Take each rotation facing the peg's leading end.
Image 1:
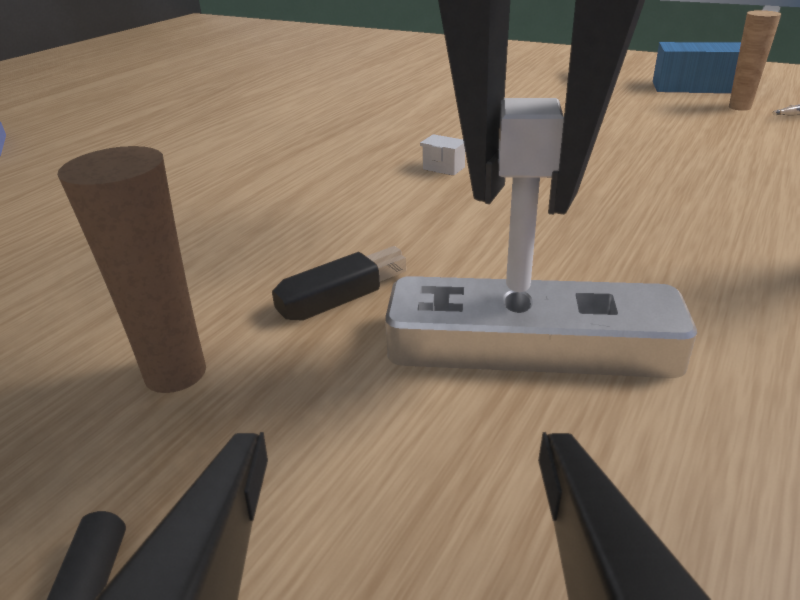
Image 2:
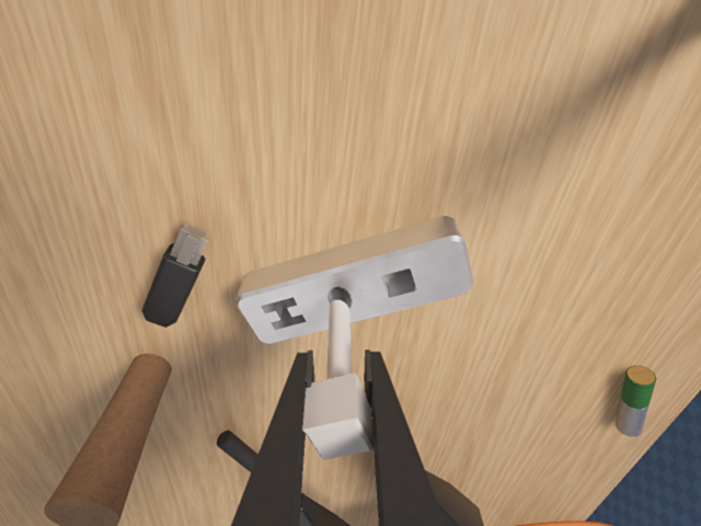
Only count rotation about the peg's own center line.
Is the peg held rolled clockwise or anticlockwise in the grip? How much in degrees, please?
Clockwise, 18°

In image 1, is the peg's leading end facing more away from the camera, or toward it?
Away
